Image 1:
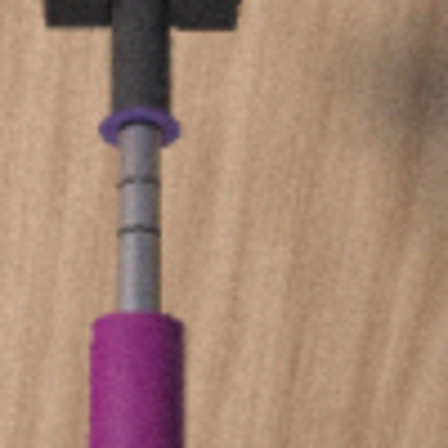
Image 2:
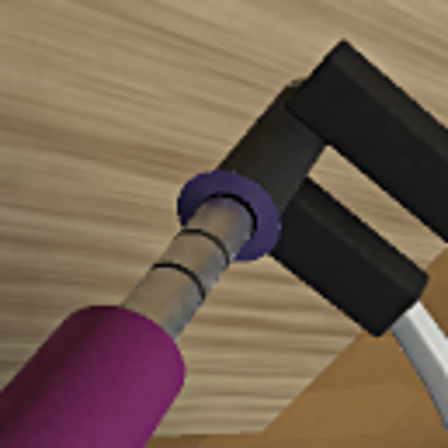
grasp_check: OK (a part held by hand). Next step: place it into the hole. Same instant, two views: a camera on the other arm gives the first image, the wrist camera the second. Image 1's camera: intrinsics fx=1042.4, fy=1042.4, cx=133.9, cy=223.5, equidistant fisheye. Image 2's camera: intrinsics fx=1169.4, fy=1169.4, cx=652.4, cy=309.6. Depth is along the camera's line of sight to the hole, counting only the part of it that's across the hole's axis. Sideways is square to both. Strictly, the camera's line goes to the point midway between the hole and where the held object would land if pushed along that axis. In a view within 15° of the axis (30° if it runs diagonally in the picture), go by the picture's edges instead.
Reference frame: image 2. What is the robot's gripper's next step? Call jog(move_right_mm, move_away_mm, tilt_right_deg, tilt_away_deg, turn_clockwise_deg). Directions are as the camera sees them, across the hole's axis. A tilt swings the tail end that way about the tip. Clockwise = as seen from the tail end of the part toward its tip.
jog(0.1, 0.1, 0, 0, 0)
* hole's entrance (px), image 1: x=140, y=130
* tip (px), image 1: x=139, y=131
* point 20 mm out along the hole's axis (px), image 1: x=139, y=256
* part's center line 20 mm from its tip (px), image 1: x=138, y=258
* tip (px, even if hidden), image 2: x=228, y=217
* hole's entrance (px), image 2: x=228, y=217
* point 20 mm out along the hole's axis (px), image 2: x=162, y=305
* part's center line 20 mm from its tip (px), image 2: x=161, y=305
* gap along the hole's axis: 0 mm
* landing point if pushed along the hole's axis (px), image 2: x=228, y=216
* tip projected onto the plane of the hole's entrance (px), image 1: x=139, y=130
